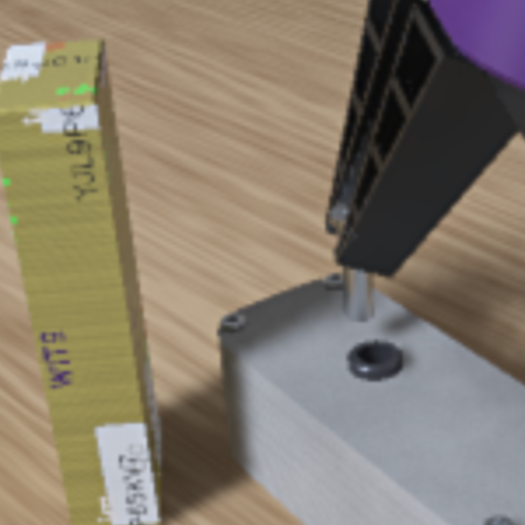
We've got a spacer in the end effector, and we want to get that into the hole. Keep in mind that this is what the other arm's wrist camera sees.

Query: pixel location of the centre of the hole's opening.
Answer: (375, 354)

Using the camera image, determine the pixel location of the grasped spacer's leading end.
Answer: (360, 314)

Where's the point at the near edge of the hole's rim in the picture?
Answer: (375, 364)

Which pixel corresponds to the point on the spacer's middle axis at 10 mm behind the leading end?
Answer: (356, 273)

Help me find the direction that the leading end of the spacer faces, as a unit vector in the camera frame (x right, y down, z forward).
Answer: [0.09, 0.82, 0.57]

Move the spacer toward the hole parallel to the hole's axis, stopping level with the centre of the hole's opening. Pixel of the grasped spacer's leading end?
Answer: (360, 332)

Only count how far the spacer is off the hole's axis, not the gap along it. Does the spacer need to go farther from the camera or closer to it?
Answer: Closer to the camera, by 8 mm.

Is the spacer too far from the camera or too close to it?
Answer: Too far from the camera, by 8 mm.

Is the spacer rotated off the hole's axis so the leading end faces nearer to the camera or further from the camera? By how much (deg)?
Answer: Unclear from this view: somewhere between 14° nearer and 17° further. I'd look again from closer, or from another side.

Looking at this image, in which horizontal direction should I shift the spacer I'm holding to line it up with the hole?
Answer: To the right.

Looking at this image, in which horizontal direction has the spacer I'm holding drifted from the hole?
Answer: To the left.
